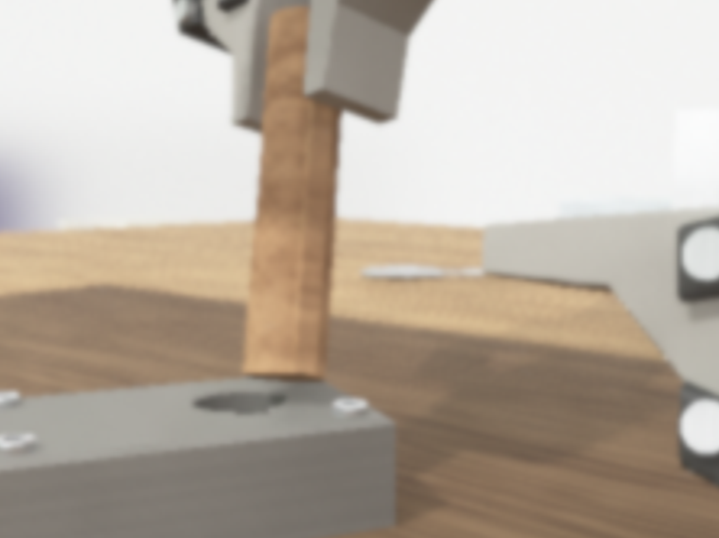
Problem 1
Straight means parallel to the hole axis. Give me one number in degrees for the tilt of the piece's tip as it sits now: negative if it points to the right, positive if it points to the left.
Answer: +6°

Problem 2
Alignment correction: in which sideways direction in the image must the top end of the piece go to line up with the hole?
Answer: Left

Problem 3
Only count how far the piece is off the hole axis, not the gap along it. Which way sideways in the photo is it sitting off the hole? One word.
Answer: right

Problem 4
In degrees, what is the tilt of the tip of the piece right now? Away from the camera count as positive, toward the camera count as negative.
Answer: -18°

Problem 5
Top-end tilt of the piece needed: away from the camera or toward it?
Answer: The top end needs tilting 18° toward the camera.
